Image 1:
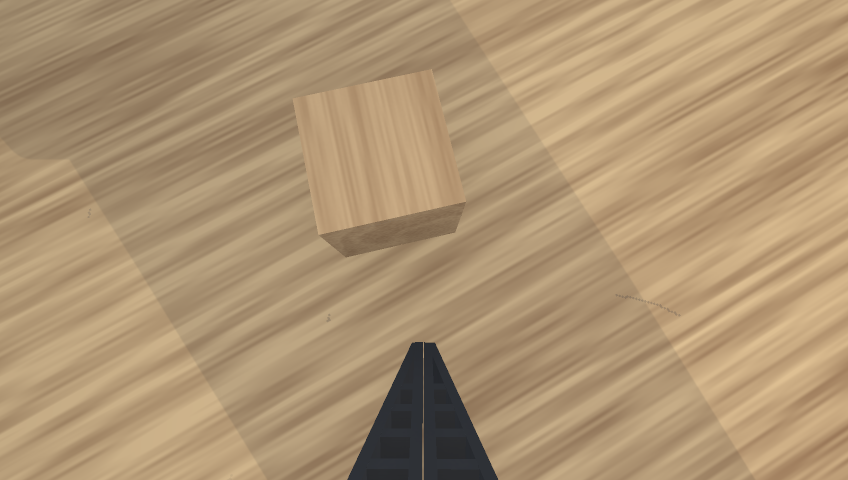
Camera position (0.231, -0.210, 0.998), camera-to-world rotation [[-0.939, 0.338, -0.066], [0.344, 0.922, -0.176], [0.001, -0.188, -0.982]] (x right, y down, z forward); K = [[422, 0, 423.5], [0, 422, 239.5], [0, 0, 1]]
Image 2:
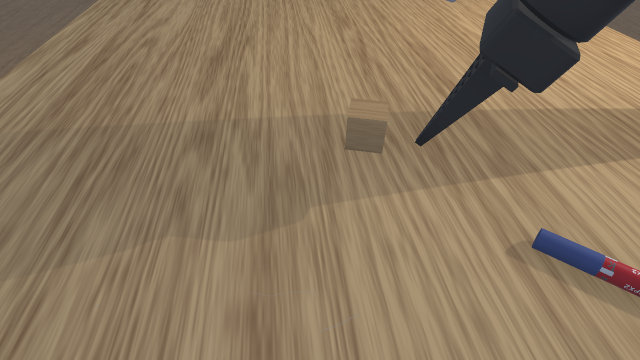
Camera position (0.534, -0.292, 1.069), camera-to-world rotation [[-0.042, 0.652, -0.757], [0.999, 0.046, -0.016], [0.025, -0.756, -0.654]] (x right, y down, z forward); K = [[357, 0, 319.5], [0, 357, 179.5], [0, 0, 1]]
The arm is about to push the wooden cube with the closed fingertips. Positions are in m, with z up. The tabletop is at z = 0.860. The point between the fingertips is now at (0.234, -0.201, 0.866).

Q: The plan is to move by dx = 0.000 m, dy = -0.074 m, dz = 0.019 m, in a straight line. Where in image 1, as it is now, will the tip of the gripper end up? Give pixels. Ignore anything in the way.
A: (336, 109)

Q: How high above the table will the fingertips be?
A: 0.025 m

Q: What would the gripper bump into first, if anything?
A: The wooden cube

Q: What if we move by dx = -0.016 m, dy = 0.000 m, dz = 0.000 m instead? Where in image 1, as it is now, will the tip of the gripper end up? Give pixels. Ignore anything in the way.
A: (471, 334)

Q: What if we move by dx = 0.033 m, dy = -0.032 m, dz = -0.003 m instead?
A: (290, 291)

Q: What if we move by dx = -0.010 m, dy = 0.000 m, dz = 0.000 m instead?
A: (453, 341)
